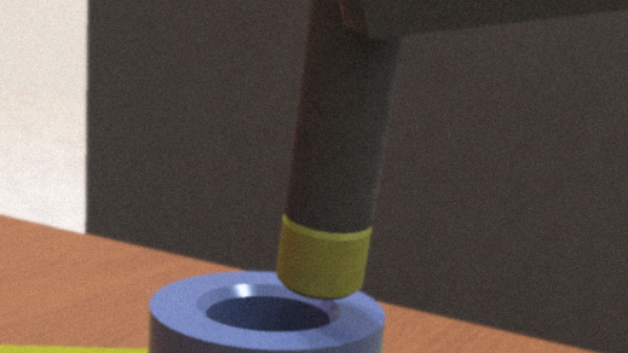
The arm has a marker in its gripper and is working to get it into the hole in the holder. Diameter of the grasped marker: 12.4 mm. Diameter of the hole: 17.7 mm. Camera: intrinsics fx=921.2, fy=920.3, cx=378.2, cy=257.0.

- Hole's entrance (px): [269, 306]
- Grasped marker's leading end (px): [318, 283]
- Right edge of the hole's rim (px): [330, 310]
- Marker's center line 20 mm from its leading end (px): [337, 151]
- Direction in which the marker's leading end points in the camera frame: [-0.15, 0.91, 0.38]
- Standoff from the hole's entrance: 3.4 mm
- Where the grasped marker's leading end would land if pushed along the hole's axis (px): [316, 306]

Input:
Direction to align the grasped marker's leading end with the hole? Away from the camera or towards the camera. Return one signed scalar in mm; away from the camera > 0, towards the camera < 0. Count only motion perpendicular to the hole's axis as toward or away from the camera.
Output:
-1.4

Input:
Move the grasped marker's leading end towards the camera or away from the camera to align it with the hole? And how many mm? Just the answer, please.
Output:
1.4 mm towards

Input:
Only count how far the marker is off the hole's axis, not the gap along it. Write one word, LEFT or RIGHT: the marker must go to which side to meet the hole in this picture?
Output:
LEFT

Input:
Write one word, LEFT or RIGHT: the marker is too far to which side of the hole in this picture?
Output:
RIGHT

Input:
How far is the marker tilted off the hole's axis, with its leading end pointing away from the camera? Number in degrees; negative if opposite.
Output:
7

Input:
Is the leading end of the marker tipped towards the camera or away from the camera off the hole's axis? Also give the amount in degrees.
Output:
7° away
